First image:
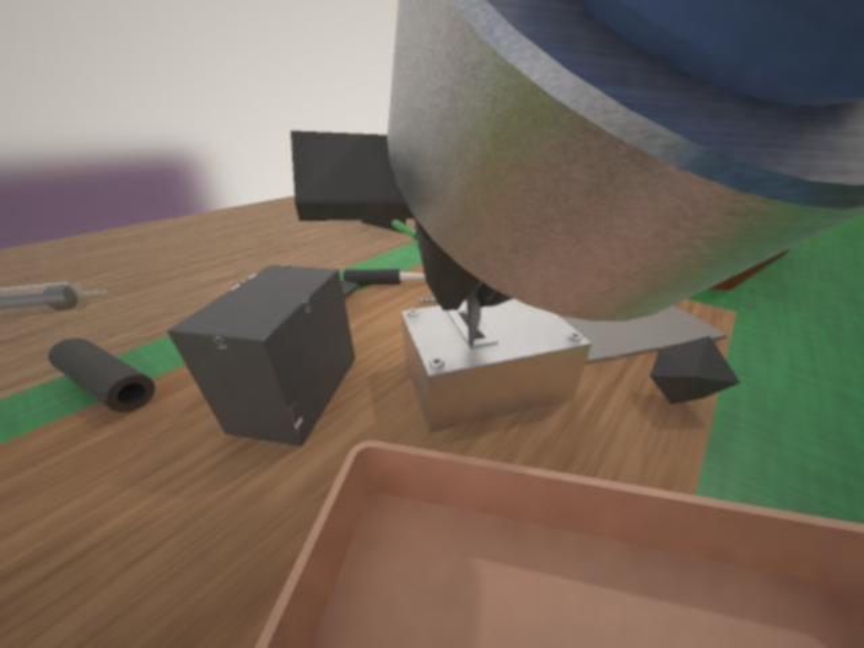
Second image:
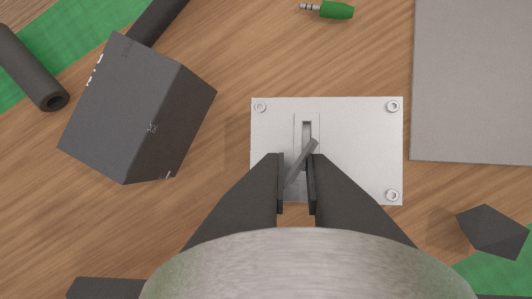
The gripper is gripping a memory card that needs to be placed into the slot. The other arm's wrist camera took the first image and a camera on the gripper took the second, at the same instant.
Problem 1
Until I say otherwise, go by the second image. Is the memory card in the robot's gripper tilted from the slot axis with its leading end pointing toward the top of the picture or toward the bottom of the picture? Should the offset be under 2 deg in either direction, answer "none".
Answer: none
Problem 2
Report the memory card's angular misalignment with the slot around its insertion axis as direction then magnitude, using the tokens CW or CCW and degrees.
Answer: CW 32
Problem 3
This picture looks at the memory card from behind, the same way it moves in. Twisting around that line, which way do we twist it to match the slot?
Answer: Counterclockwise.
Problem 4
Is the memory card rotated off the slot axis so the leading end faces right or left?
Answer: Right
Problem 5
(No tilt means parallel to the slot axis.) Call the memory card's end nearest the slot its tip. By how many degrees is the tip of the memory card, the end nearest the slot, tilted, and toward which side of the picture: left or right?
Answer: 5° to the right
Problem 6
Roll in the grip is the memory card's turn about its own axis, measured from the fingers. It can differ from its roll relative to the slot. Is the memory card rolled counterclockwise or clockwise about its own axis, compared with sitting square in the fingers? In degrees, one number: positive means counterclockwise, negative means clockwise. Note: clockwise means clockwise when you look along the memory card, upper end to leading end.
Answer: -32
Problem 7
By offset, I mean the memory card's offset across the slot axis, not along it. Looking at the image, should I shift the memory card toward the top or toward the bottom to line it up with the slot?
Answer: Shift it toward the top of the image.
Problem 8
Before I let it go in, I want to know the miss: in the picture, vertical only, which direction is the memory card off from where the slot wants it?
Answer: Down
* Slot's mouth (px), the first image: (470, 324)
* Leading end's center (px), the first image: (475, 331)
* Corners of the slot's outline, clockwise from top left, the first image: (458, 312), (465, 311), (484, 337), (476, 338)
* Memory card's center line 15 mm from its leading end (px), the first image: (474, 304)
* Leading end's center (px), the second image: (304, 161)
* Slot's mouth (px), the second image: (306, 146)
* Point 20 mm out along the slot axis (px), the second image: (306, 145)
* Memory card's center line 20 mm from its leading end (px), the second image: (300, 162)
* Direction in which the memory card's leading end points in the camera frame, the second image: [0.22, 0.03, 0.98]
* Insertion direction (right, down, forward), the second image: [0.13, 0.03, 0.99]
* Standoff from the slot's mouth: 0.8 mm
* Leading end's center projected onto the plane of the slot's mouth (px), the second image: (304, 161)
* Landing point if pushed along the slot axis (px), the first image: (475, 332)
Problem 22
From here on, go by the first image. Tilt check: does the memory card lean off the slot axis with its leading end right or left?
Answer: Right
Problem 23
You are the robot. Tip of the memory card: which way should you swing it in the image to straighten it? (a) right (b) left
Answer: b
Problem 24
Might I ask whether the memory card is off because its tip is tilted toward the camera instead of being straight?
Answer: No
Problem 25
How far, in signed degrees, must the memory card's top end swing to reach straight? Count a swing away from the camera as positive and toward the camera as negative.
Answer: +2°
